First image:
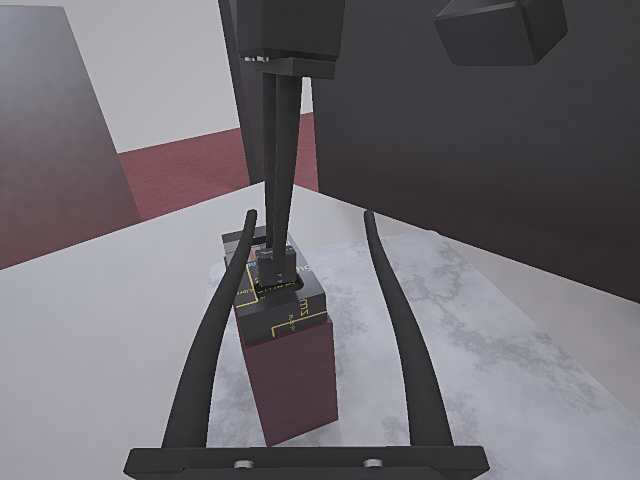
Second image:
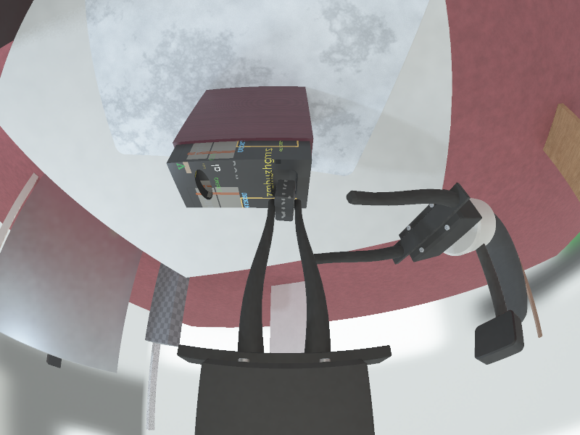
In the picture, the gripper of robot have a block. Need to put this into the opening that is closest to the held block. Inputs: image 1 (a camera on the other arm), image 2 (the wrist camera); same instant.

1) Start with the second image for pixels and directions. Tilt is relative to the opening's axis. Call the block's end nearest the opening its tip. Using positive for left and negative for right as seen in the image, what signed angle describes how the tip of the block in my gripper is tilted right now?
-5°

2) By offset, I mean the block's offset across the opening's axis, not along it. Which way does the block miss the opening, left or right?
right

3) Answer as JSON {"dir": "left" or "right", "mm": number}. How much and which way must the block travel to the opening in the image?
{"dir": "left", "mm": 2.5}

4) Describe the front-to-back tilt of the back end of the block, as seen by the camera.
Leaning toward the camera
